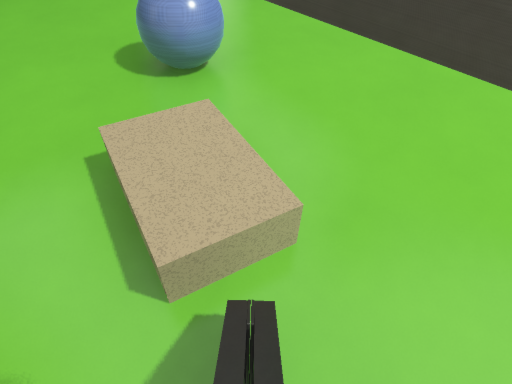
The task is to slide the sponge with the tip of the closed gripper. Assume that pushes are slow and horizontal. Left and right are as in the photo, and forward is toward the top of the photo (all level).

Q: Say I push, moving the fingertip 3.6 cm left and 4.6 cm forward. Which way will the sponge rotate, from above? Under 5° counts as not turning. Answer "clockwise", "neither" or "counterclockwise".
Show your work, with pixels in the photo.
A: The push goes from (250, 327) to (173, 227).
In the photo, it goes mostly up.
The center of mass is at (192, 182).
The push's line passes left of the center of mass.
Pushing up, left of the center of mass, turns it clockwise.
Answer: clockwise

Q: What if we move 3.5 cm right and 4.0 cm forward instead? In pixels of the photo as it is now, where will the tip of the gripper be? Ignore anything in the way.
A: (328, 239)

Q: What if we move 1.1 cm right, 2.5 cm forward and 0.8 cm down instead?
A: (276, 278)

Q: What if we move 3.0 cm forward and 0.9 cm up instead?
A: (251, 244)

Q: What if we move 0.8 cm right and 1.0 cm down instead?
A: (269, 337)
